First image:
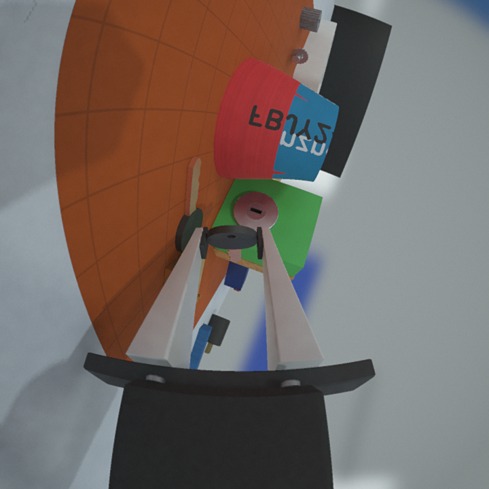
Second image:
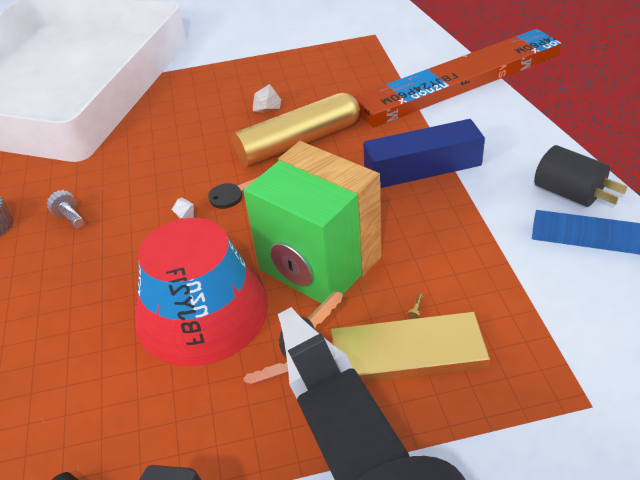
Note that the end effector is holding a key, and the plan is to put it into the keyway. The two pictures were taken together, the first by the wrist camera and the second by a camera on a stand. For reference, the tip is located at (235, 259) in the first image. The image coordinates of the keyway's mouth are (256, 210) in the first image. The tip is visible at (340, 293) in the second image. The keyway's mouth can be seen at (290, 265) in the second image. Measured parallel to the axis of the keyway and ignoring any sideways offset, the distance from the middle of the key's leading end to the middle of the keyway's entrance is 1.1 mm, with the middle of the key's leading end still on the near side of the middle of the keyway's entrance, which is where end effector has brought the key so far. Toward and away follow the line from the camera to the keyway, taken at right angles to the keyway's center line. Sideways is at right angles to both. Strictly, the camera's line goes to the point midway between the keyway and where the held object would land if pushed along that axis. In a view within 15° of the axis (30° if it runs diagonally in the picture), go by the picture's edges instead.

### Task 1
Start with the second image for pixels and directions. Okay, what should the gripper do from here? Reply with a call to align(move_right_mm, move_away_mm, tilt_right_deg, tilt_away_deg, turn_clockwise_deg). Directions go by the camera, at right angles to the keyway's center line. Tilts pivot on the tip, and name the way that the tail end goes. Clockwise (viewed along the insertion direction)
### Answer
align(-32.3, 19.8, 0, 0, 21)
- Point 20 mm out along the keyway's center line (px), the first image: (257, 195)
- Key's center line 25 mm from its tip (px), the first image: (233, 247)
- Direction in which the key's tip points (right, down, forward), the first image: [0.00, 0.33, 0.95]
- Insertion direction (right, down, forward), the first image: [0.00, 0.33, 0.95]
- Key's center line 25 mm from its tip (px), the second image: (313, 322)
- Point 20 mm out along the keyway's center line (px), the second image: (268, 286)
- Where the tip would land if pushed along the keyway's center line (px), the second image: (341, 292)
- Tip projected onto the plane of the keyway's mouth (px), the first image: (235, 260)
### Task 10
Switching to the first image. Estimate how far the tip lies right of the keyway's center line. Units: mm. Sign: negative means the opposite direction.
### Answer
-13.0
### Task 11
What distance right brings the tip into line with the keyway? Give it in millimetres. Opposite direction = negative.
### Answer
13.0
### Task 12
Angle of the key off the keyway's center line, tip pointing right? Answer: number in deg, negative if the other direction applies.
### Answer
0
